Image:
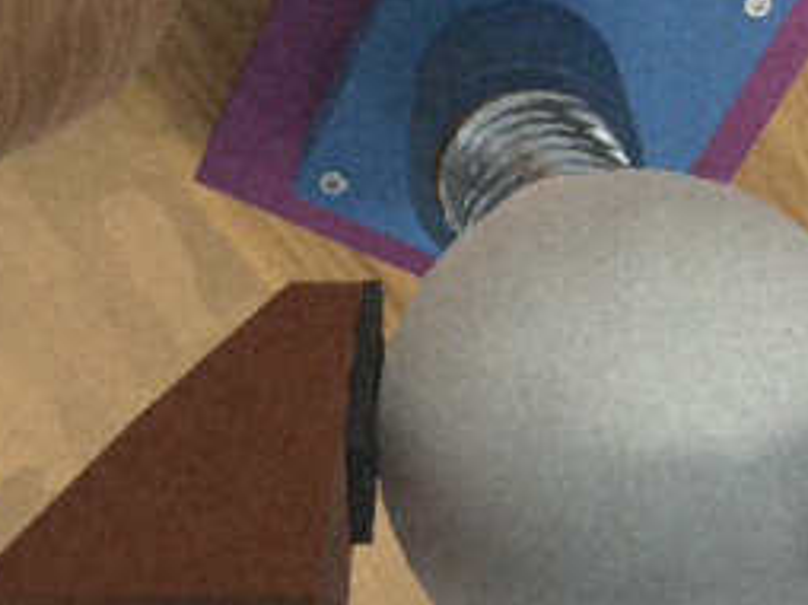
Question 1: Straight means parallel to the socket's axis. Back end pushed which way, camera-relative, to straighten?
Toward the camera.
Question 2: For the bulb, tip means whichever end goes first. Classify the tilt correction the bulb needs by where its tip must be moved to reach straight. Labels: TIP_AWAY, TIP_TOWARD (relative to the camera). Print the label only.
TIP_AWAY
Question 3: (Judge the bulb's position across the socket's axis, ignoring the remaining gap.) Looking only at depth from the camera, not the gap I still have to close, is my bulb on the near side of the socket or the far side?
It's on the near side.
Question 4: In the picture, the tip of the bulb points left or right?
left
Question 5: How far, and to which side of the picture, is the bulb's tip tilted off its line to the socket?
8° to the left
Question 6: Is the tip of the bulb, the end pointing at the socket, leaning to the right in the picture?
No
